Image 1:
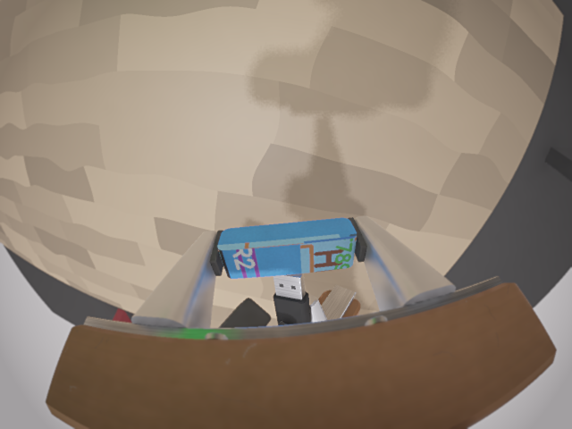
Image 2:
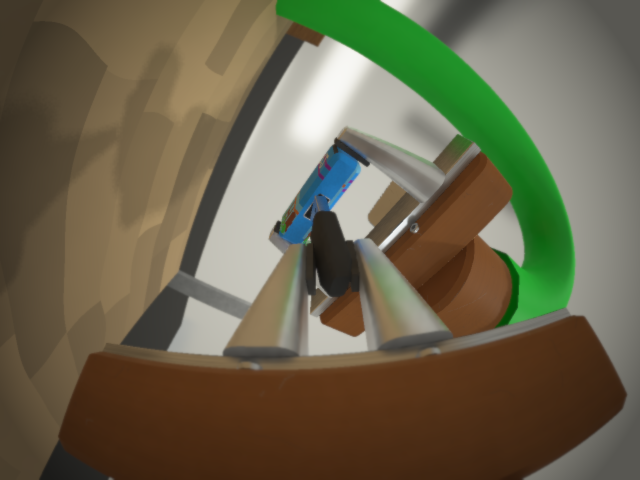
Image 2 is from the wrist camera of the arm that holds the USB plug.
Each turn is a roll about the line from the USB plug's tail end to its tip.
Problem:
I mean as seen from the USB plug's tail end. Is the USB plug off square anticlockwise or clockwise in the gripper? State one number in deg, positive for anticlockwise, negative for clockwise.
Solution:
-15
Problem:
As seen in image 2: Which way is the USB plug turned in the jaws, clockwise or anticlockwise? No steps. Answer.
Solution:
Clockwise
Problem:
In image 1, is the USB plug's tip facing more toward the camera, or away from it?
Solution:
Toward
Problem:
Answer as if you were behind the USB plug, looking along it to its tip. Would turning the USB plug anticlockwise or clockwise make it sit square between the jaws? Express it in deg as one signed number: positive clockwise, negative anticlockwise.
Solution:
-15
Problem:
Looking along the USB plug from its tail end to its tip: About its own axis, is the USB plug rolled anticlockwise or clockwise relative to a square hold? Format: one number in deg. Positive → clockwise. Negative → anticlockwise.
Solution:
15
